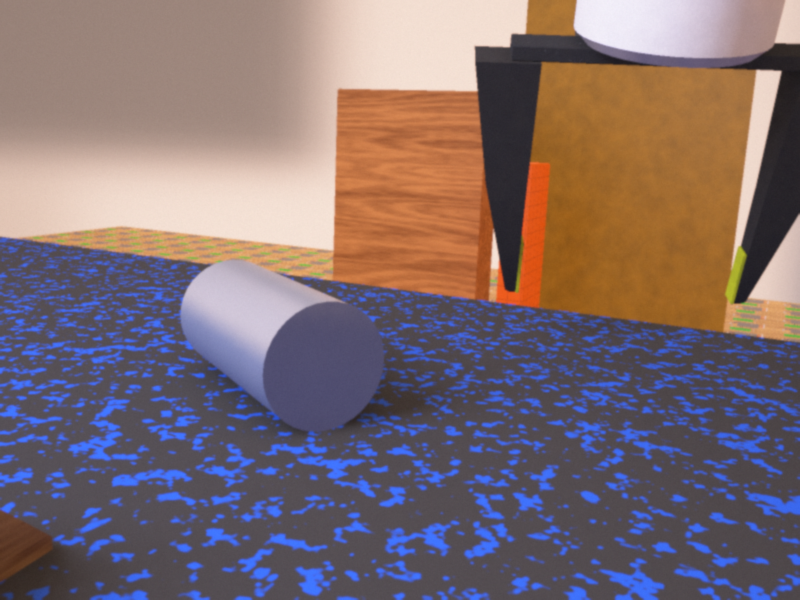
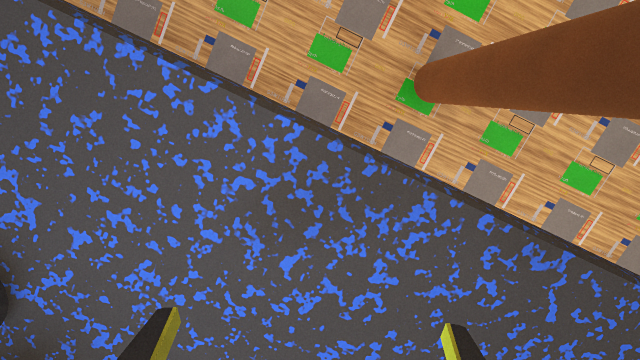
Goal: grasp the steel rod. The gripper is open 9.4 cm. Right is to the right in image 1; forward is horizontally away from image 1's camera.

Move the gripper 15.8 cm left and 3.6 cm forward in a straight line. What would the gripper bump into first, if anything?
Nothing
